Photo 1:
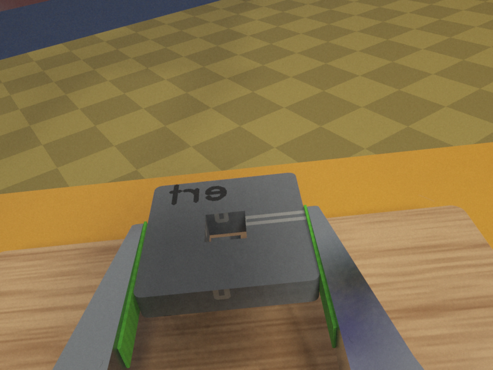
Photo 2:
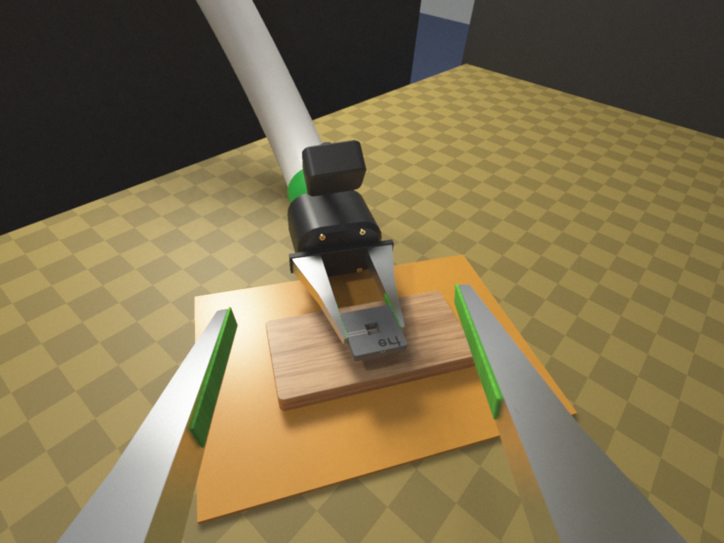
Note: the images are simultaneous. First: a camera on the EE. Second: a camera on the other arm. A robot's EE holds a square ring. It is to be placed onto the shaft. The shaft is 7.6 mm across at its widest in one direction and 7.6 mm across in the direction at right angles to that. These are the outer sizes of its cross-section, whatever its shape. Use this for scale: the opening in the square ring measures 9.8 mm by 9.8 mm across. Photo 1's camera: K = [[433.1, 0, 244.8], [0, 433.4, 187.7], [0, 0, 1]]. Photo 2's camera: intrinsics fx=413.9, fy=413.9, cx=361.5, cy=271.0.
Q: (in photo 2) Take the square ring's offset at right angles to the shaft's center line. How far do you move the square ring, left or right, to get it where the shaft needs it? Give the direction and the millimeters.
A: 0.8 mm right
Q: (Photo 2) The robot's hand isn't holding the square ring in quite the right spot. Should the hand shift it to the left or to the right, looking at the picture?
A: It should shift it to the right.
